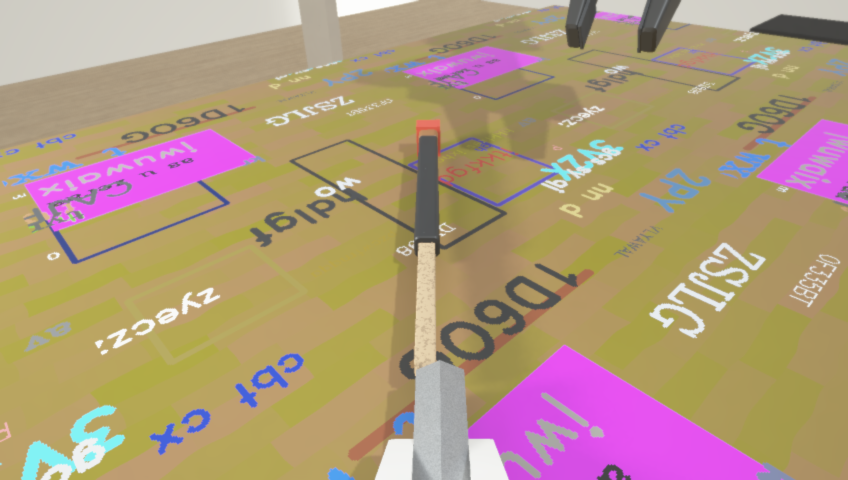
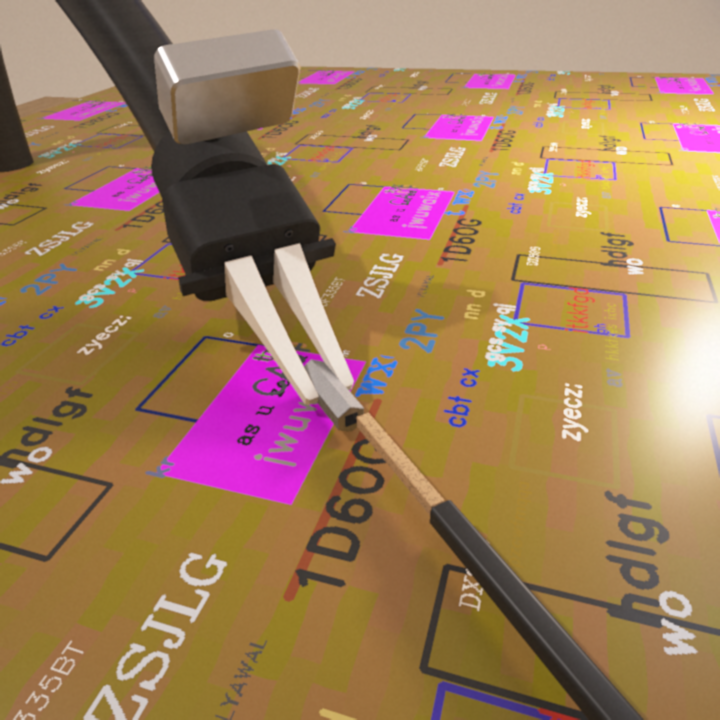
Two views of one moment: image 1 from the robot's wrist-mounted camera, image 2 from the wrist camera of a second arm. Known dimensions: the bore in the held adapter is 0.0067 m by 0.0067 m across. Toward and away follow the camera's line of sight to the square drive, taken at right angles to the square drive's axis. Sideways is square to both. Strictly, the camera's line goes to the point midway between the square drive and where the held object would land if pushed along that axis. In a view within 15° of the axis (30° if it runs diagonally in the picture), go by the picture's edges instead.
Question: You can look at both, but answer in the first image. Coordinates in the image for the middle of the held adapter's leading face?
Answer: (440, 378)
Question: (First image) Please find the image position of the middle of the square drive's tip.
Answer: (425, 372)
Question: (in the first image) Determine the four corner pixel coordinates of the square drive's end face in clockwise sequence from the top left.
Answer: (416, 366), (434, 366), (434, 378), (416, 378)
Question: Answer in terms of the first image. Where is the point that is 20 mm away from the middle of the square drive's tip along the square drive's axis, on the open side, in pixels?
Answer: (424, 432)
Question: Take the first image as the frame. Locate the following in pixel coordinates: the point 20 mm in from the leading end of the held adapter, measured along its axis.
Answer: (440, 439)
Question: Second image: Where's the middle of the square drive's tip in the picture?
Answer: (361, 418)
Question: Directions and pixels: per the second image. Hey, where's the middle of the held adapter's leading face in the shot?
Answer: (351, 419)
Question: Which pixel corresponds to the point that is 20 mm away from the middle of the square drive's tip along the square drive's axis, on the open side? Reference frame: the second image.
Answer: (341, 394)
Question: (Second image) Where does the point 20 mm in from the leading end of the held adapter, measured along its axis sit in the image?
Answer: (332, 396)
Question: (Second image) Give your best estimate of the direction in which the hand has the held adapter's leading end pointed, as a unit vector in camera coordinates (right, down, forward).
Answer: [0.47, 0.50, -0.73]
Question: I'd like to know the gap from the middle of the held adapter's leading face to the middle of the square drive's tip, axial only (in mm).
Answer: 1.8 mm
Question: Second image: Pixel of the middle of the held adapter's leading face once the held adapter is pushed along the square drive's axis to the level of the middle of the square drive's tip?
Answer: (353, 421)
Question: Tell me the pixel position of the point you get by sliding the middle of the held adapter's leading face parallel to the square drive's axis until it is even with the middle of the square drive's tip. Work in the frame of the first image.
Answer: (440, 373)
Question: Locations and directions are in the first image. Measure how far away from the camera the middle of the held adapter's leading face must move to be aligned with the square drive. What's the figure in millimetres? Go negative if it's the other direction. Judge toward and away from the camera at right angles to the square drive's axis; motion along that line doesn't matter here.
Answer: -0.2
